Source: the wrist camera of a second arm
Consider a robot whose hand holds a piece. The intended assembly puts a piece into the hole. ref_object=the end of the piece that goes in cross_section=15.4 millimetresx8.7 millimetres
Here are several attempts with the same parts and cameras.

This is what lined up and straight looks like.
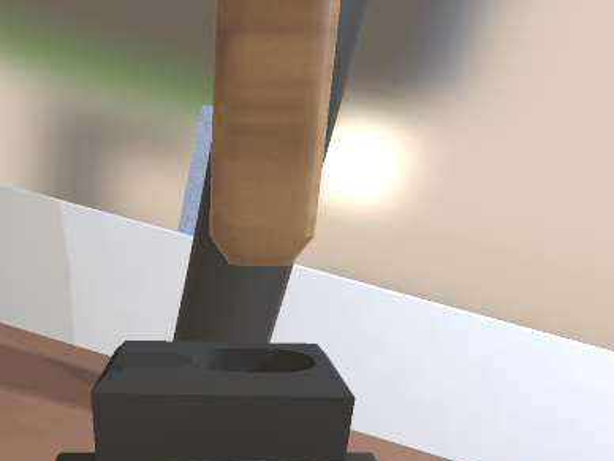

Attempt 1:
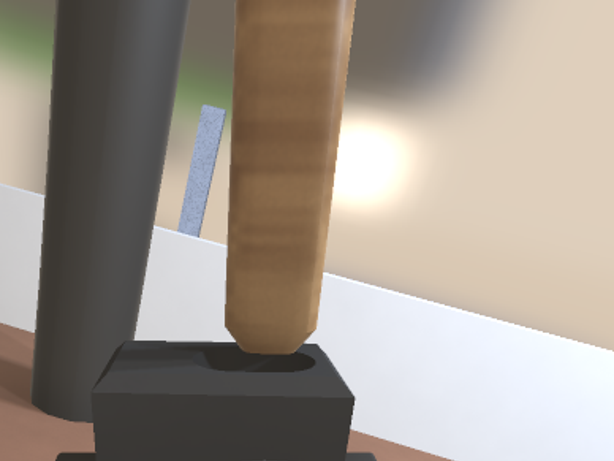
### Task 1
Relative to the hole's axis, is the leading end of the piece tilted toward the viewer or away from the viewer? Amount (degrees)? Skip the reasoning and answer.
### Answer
away, 2 degrees
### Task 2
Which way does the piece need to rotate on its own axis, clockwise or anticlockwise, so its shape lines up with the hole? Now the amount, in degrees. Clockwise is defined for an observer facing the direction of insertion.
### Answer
anticlockwise, 5 degrees
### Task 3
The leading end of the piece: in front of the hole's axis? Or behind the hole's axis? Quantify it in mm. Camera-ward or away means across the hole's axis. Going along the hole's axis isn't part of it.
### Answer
behind, 6 mm
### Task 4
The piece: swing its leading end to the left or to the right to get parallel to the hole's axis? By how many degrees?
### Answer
0 degrees

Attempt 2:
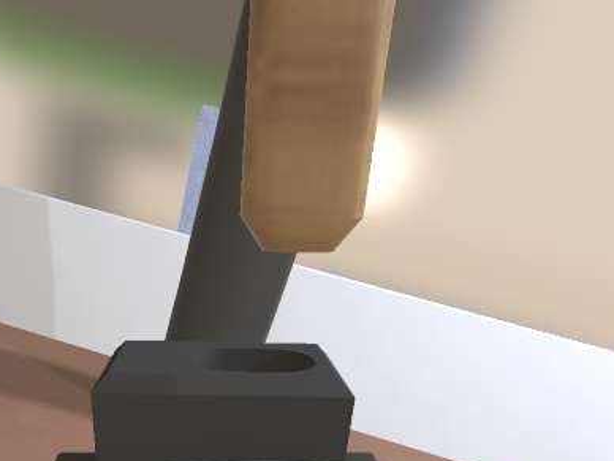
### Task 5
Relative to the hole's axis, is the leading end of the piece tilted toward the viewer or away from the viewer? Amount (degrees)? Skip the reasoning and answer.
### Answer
0 degrees
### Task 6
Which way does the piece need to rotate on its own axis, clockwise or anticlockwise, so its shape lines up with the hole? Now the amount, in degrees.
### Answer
0 degrees
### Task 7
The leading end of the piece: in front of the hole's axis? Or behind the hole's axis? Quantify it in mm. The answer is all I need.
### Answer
in front, 10 mm
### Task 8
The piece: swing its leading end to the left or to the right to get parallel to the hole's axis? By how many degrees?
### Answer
0 degrees
